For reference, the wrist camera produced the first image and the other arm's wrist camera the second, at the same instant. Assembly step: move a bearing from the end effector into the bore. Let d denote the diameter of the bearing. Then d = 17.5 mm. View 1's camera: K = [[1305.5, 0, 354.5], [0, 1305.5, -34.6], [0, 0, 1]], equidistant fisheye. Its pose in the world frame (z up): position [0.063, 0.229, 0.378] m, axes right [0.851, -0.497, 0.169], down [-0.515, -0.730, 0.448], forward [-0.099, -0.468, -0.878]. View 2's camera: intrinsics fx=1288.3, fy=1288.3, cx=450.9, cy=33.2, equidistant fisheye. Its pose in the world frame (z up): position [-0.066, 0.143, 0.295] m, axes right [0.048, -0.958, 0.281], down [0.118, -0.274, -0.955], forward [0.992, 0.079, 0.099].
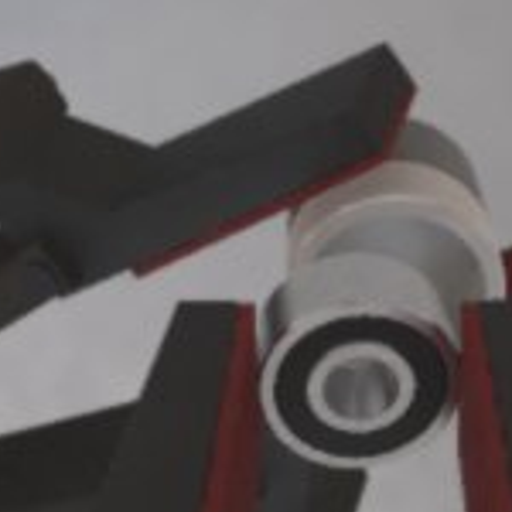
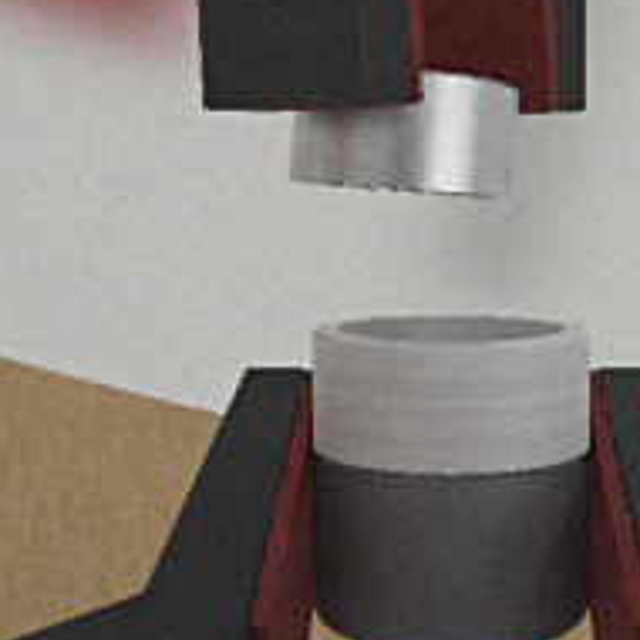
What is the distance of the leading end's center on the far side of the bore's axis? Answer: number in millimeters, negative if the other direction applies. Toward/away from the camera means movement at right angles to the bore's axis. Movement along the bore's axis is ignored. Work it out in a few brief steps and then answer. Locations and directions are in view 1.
View 1: leading end at x=353, y=337, bore at x=395, y=298
View 2: leading end at x=399, y=190, bore at x=451, y=328
Let g be the gap along the axis, d the offset away from view 1's camera, and s the offset to the right in view 1
s ≈ -4.2 mm
In view 1 it looks 3.1 mm out along the axis: 0.47 g + 0.88 d + 0.03 s = 3.1
In view 2 it looks 10.7 mm out along the axis: 0.99 g - 0.06 d + 0.1 s = 10.7
Solving: g = 11.1 mm, d = -2.3 mm
Answer: -2.3
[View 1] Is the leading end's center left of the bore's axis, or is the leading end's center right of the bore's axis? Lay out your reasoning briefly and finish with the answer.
Leading end at x=353, y=337, bore at x=395, y=298
Gap along the axis ≈ 11.1 mm
Pushed straight in, it lands at x=350, y=282
Its miss has a component of 43.1 px left
Scale that way ≈ 10.17 px/mm
Offset = 43.1 / 10.17 = 4.2 mm
Answer: left
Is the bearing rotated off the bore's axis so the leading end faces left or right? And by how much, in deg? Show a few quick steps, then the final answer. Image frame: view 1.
Leading end at x=353, y=337
10 mm back along its center line: x=362, y=399
If it were straight, that would be at x=355, y=395
The difference has a component of 6.7 px right
At about 11.98 px/mm, that's 6.7 / 11.98 = 0.6 mm
Its tail end leans asin(0.6 / 10) = 3° that way, so its leading end points left
Answer: left, 3°
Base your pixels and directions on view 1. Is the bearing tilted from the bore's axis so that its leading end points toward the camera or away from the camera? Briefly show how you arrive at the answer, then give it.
Leading end at x=353, y=337
10 mm back along its center line: x=362, y=399
If it were straight, that would be at x=355, y=395
The difference has a component of 4.6 px away from the camera
At about 9.99 px/mm, that's 4.6 / 9.99 = 0.5 mm
Its tail end leans asin(0.5 / 10) = 3° that way, so its leading end points toward the camera
Answer: toward
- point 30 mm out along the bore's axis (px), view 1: x=414, y=472
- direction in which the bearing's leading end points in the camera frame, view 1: [-0.08, -0.26, 0.96]
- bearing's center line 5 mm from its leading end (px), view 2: x=404, y=126
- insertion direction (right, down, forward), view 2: [0.00, 0.99, -0.12]
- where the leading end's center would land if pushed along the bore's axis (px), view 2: x=399, y=331
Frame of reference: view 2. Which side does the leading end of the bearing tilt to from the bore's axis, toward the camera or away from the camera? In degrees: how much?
toward, 1°
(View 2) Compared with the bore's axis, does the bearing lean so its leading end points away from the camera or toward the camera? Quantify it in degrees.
toward, 1°
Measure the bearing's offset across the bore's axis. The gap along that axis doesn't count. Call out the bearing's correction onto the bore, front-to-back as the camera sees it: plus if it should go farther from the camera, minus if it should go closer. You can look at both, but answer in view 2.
+2.5 mm
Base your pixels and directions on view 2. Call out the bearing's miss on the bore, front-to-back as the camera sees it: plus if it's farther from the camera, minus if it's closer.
-2.5 mm
